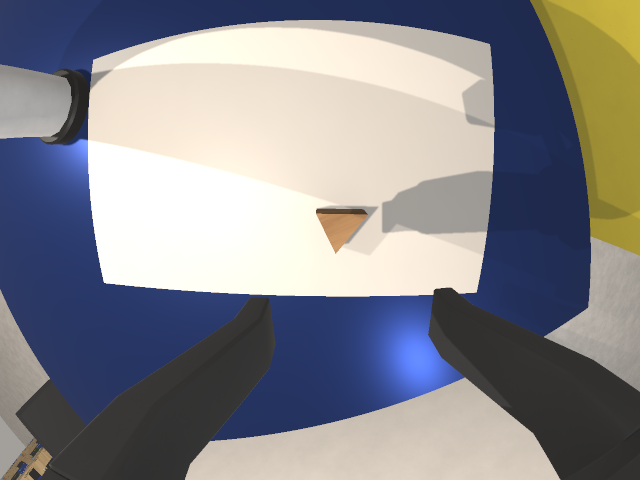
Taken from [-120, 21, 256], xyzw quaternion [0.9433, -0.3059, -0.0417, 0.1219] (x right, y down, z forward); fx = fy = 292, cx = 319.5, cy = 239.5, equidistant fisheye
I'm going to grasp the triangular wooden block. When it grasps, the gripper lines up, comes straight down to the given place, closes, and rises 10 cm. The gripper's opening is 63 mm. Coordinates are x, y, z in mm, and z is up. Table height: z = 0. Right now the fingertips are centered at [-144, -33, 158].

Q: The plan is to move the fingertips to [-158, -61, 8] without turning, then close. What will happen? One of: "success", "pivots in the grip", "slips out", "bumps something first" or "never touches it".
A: never touches it

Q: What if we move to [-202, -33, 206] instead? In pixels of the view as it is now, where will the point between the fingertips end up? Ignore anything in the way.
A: [216, 469]

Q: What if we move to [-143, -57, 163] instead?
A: [387, 363]

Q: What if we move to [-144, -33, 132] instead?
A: [347, 292]

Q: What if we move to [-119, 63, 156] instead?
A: [253, 70]

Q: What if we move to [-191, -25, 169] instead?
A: [244, 375]

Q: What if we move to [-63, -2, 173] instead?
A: [507, 127]

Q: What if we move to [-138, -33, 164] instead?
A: [369, 319]

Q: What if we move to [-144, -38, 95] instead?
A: [347, 272]
